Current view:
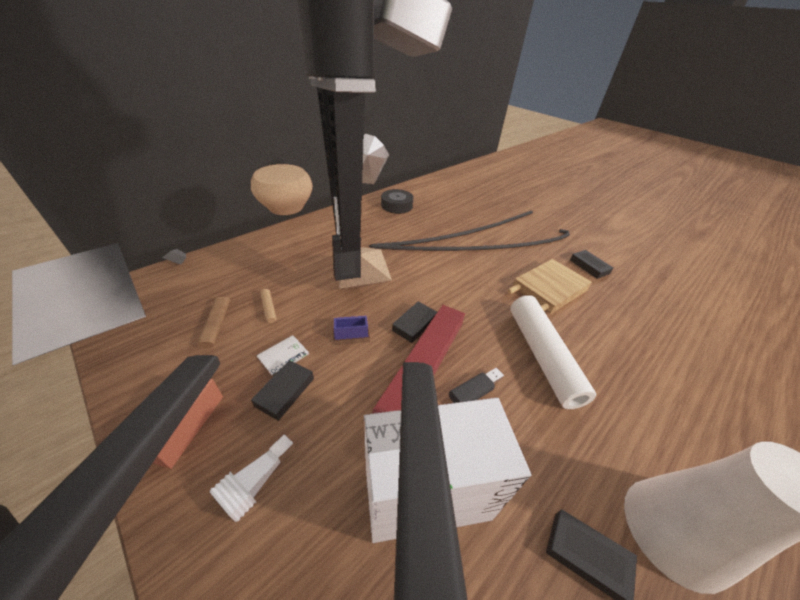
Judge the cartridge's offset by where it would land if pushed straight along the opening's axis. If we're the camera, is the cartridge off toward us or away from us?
away from us
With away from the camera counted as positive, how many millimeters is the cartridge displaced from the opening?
32.9 mm
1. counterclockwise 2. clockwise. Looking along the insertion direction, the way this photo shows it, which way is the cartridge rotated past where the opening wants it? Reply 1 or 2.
1
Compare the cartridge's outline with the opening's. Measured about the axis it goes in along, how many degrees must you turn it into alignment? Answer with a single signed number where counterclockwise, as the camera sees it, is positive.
-11.5 degrees
